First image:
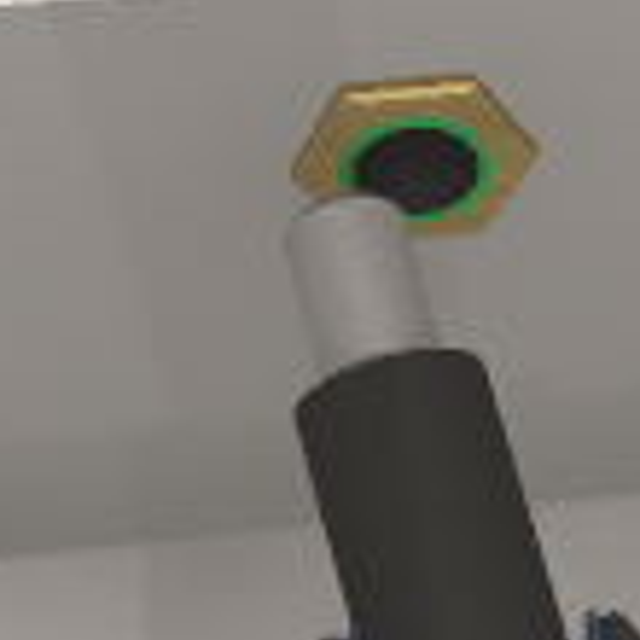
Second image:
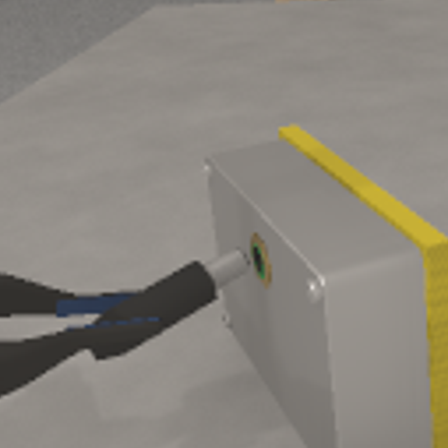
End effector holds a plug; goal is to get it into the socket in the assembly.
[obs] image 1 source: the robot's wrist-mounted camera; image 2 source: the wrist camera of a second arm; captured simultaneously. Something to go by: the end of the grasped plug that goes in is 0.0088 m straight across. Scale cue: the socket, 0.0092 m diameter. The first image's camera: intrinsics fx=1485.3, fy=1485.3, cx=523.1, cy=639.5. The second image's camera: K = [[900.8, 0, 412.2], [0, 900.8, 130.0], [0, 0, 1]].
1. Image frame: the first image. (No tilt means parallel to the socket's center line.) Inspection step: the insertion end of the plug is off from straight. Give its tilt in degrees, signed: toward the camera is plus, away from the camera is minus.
12°

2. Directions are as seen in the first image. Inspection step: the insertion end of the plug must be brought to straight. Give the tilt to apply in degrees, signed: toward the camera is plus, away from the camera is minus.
-12°

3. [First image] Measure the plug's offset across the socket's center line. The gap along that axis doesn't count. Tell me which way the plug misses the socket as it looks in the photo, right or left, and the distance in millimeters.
Left, 5.8 millimeters

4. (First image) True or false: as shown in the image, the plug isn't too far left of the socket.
False

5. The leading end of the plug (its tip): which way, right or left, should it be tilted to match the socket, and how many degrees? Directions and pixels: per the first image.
Right, 10°
